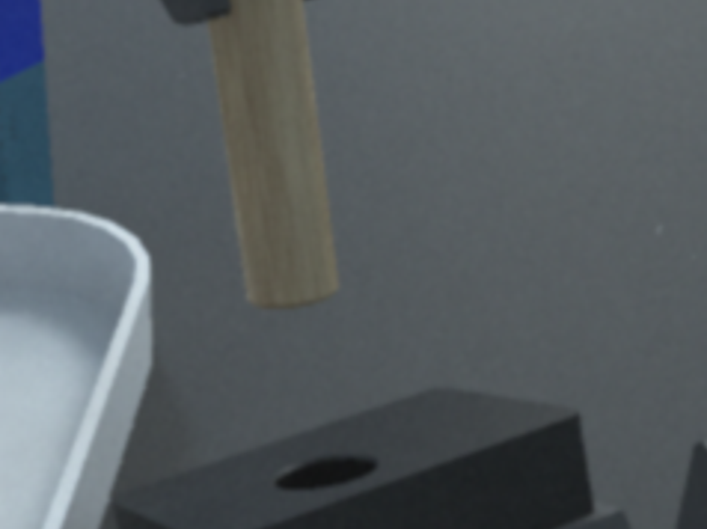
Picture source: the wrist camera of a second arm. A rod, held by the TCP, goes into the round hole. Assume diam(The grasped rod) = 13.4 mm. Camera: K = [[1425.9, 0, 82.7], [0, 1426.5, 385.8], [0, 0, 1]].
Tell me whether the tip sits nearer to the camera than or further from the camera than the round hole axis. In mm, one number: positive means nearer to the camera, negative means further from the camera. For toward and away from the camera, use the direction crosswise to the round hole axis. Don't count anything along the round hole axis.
-0.9
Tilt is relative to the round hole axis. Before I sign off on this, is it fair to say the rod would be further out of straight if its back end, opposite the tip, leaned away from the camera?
No
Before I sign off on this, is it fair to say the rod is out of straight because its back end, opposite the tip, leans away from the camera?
No
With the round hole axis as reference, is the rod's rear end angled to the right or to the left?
Right
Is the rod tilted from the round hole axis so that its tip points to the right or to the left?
Left
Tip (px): (293, 298)
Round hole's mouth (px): (324, 471)
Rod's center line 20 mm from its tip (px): (275, 164)
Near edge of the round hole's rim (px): (327, 486)
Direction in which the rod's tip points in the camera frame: [0.17, 0.95, 0.28]
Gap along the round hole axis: 26.7 mm
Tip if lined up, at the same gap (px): (290, 300)
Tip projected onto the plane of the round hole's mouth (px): (327, 469)
